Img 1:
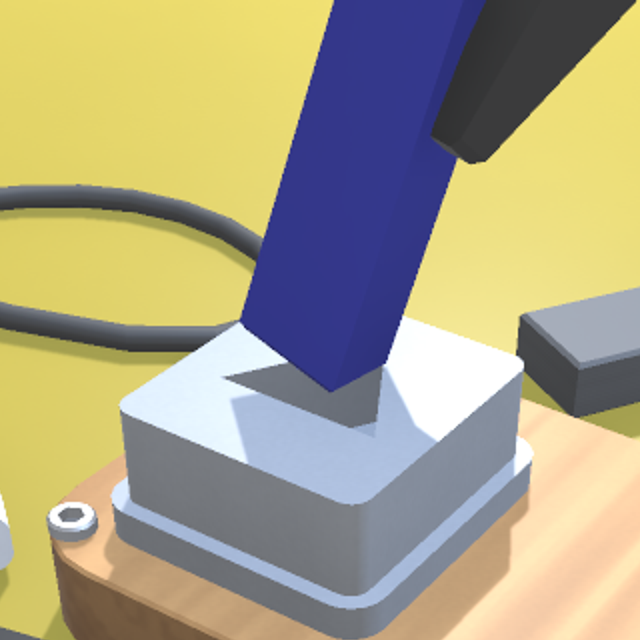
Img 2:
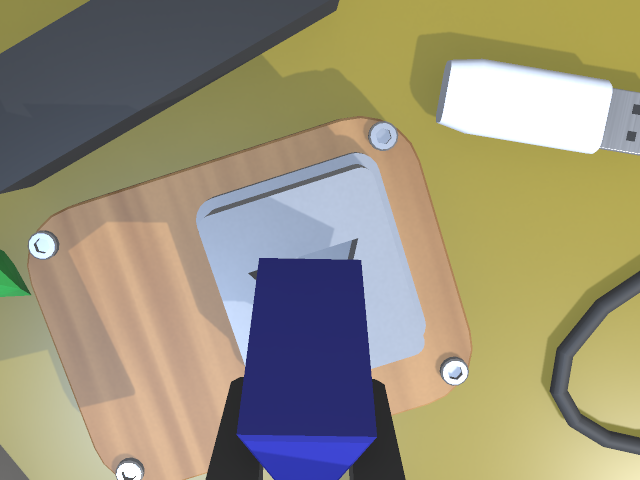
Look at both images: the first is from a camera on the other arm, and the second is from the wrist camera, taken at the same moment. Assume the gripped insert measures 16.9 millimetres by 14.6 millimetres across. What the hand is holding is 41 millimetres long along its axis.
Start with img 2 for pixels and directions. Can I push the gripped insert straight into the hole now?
Not yet. Tilt the gripped insert's tail end 22° up in the image, pivoting on its tip. Roll it 19° counterclockwise, as seen from its tail end. Move the gripped insert 2 mm down in the image. Then slide it straight in.
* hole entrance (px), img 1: [327, 383]
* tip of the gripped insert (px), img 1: [318, 362]
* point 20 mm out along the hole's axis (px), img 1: [326, 207]
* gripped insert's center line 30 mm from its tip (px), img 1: [412, 75]
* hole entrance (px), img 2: [313, 286]
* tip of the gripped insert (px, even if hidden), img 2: [309, 281]
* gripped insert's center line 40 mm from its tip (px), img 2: [306, 461]
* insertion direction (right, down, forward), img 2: [-0.02, -0.15, 0.99]
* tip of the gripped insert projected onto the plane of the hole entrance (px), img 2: [309, 277]
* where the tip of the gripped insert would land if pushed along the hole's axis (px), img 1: [318, 390]
